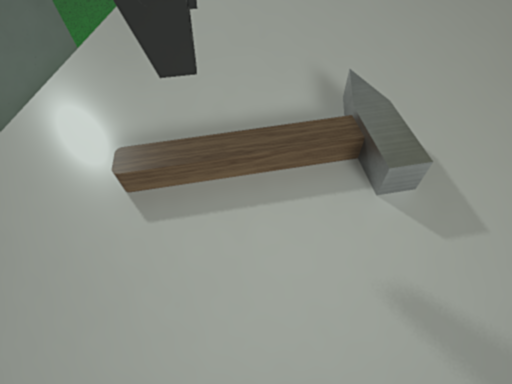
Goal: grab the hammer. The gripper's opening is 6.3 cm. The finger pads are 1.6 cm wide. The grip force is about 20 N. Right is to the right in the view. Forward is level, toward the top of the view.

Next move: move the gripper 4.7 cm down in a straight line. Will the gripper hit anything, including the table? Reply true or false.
false
